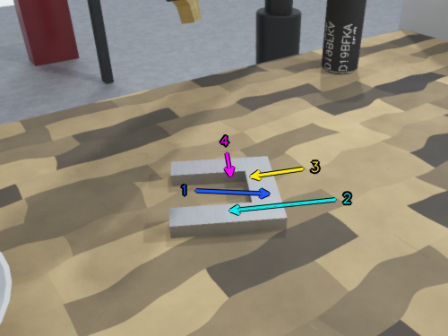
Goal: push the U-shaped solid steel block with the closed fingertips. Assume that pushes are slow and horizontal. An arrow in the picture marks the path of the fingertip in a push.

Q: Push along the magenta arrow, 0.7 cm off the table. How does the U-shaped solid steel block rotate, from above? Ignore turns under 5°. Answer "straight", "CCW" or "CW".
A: straight
